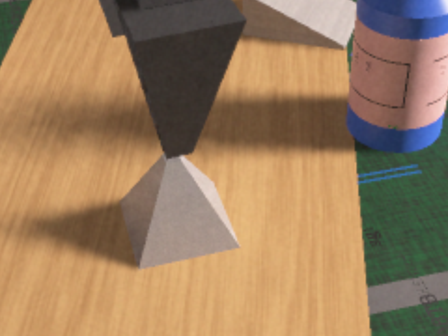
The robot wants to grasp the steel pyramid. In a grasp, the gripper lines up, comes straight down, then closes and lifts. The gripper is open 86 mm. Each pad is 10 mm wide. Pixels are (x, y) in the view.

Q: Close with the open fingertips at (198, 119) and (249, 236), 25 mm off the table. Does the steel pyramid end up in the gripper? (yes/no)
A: no
